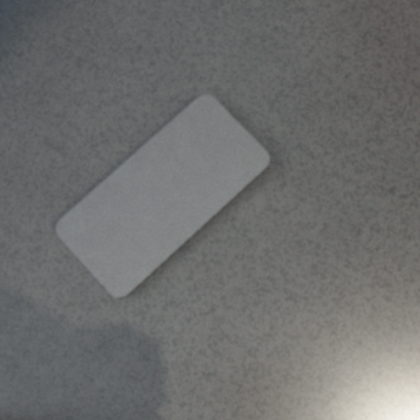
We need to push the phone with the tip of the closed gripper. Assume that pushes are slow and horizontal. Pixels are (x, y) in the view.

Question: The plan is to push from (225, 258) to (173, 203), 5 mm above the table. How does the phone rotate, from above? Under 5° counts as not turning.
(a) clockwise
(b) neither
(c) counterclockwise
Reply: b
